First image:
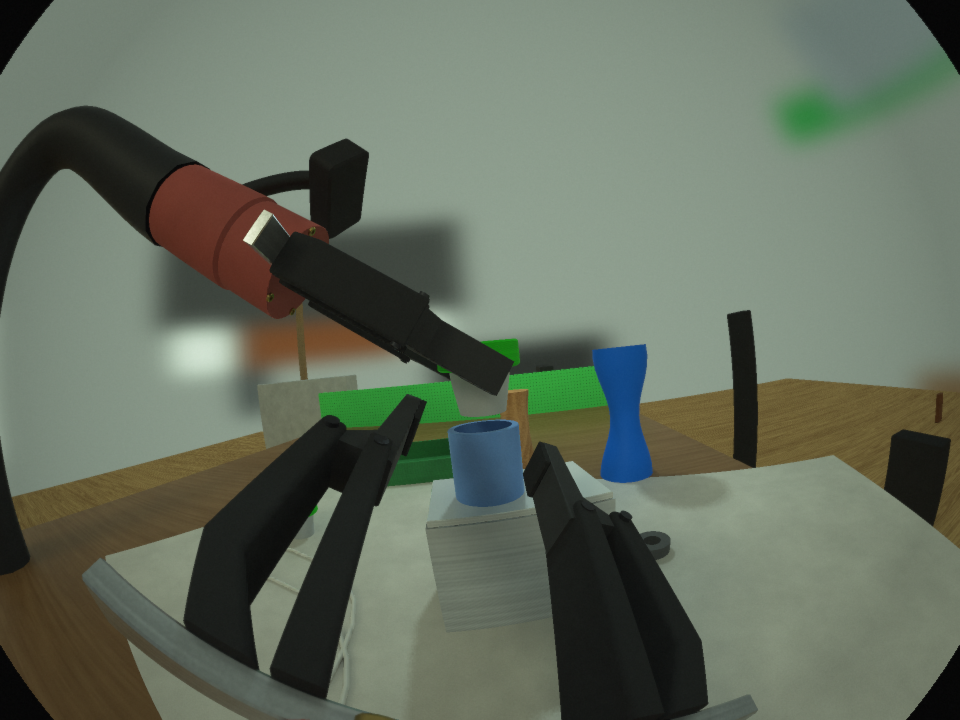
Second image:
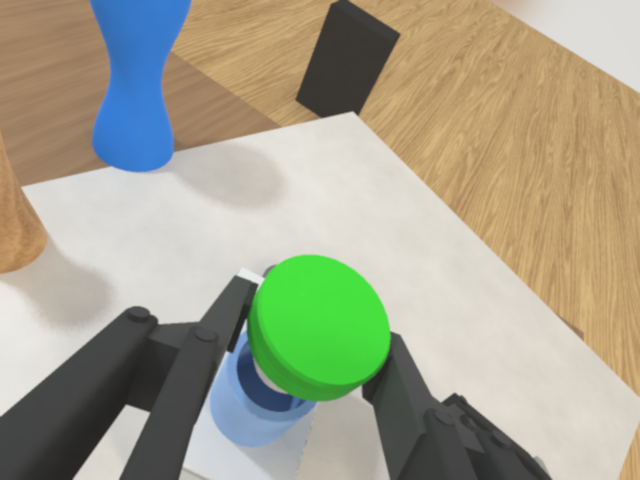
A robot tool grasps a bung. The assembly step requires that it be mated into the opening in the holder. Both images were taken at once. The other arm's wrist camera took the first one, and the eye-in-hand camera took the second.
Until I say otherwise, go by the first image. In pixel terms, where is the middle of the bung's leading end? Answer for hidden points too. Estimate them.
(483, 411)

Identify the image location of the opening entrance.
(482, 426)

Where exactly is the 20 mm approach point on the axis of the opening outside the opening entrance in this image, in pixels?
(479, 389)

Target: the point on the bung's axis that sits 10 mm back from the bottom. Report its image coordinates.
(481, 393)

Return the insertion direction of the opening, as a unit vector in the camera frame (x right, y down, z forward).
[0.11, 0.99, -0.01]

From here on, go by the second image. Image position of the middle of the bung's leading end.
(286, 358)

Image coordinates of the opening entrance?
(278, 368)

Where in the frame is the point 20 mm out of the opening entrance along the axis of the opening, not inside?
(294, 347)

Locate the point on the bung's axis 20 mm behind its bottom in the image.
(307, 336)

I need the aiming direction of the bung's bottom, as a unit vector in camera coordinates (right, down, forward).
[-0.39, 0.58, 0.72]

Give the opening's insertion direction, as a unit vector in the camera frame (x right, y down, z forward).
[-0.34, 0.60, 0.72]

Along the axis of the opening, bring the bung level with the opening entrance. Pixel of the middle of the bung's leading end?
(280, 366)

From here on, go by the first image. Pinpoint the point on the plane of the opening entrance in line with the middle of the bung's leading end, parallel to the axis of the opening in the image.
(484, 426)

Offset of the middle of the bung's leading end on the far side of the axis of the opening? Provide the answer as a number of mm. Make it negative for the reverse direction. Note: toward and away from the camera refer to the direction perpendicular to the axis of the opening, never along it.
-0.5

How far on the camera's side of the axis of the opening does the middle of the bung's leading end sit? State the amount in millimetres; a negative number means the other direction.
0.5

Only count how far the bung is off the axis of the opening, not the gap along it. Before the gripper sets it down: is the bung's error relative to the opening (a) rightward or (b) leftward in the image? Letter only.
a

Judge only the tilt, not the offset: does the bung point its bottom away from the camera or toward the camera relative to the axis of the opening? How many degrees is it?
3° away

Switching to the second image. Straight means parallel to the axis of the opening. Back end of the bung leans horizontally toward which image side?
Right
